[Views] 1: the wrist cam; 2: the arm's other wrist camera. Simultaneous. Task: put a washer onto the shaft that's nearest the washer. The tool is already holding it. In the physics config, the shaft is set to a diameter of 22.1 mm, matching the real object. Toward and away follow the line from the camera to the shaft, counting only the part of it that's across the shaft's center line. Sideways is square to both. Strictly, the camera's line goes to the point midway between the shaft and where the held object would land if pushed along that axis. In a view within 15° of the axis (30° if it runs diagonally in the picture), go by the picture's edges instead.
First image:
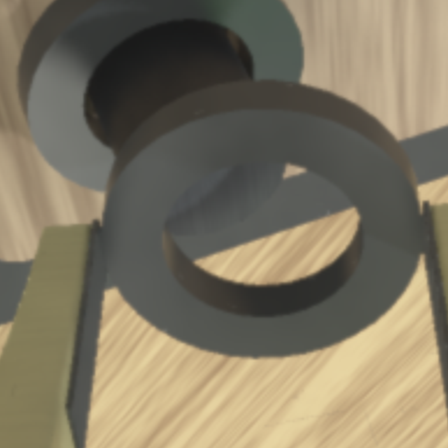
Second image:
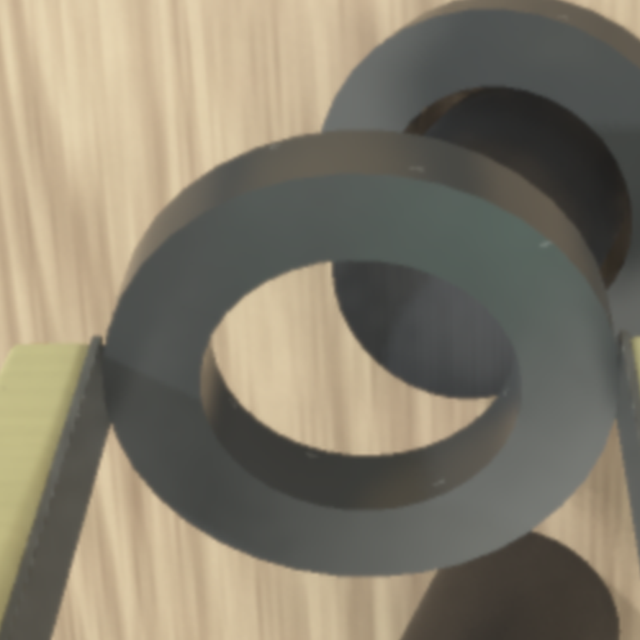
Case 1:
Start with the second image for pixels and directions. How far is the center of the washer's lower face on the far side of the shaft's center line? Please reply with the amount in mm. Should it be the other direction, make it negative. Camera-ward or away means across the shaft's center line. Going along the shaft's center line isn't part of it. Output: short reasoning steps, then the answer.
The second image: leading end at (364, 338), shaft at (446, 287)
The first image: leading end at (263, 211), shaft at (211, 178)
Let g be the gap along the axis, d the offset away from the second image's camera, and s the offset to the right in the second image
s ≈ -2.9 mm
In the second image it looks 7.5 mm out along the axis: 0.53 g + 0.85 d + 0.02 s = 7.5
In the first image it looks 6.7 mm out along the axis: 0.75 g - 0.46 d - 0.47 s = 6.7
Solving: g = 9.1 mm, d = 3.2 mm
Answer: 3.2

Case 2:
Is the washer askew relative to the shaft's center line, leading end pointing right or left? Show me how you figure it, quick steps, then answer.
Leading end at (364, 338)
10 mm back along its center line: (359, 420)
If it were straight, that would be at (317, 397)
The difference has a component of 47.5 px right
At about 12.85 px/mm, that's 47.5 / 12.85 = 3.7 mm
Its rear end leans asin(3.7 / 10) = 22° that way, so its leading end points left
Answer: left
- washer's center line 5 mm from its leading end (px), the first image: (263, 235)
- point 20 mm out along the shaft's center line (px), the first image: (262, 286)
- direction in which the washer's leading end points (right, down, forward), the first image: [-0.05, -0.64, 0.77]
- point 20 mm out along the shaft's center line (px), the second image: (362, 400)
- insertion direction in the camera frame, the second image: [0.32, -0.28, 0.90]
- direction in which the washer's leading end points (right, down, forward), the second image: [0.00, -0.46, 0.89]
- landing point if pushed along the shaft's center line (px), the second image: (402, 292)
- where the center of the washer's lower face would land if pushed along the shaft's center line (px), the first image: (240, 164)

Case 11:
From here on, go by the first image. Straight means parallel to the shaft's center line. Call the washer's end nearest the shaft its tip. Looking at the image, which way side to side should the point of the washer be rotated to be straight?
Left
